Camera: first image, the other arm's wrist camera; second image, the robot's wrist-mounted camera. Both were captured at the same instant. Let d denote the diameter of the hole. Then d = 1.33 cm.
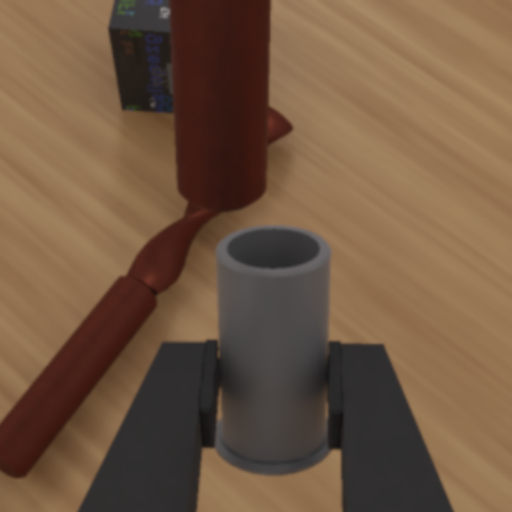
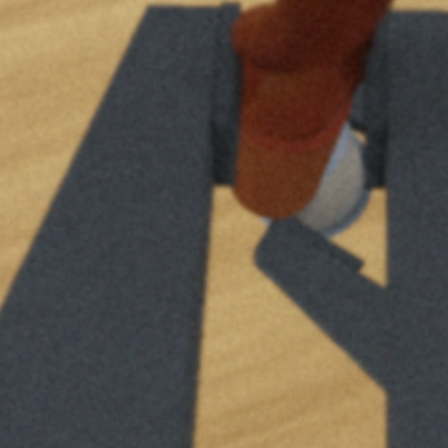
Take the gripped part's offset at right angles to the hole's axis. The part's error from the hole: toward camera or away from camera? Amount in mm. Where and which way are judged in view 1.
Toward camera, 3.1 mm.
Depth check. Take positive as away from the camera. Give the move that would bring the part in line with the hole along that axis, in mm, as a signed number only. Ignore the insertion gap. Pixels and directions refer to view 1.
+3.1
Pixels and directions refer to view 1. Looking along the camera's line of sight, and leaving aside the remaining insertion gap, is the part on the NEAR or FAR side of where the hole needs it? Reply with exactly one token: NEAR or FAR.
NEAR
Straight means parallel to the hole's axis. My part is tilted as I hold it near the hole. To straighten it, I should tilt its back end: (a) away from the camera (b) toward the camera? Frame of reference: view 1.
a
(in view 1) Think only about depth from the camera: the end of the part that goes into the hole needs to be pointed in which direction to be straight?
Toward the camera
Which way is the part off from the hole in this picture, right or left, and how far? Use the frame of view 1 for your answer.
Left, 7.0 mm
